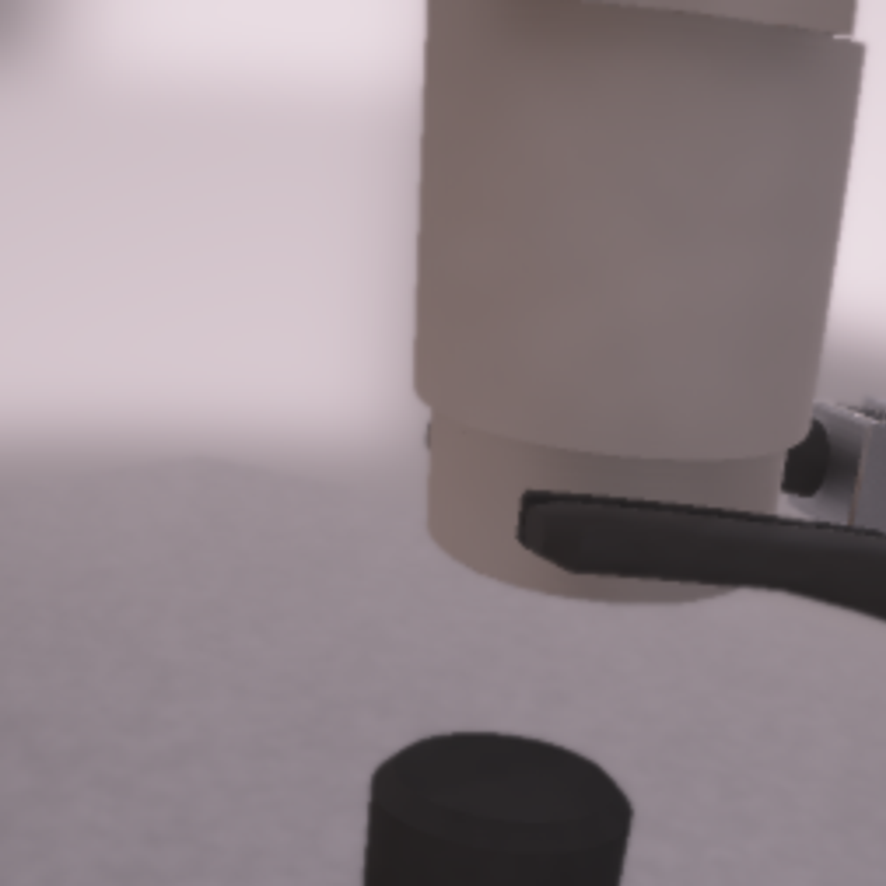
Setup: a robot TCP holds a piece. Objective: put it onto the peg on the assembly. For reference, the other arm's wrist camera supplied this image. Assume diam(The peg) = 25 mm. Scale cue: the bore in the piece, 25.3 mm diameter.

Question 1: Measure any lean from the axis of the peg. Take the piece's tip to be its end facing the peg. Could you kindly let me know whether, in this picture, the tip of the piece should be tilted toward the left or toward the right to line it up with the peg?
The tip should be tilted toward the left.
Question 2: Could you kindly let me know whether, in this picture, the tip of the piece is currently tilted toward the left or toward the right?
The tip is tilted toward the right.
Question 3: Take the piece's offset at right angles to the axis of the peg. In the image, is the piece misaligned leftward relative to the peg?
No
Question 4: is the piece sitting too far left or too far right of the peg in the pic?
too far right
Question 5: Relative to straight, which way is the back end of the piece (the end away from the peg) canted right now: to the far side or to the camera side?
Camera side
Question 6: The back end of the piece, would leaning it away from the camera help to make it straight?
Yes
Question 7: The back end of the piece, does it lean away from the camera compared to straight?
No
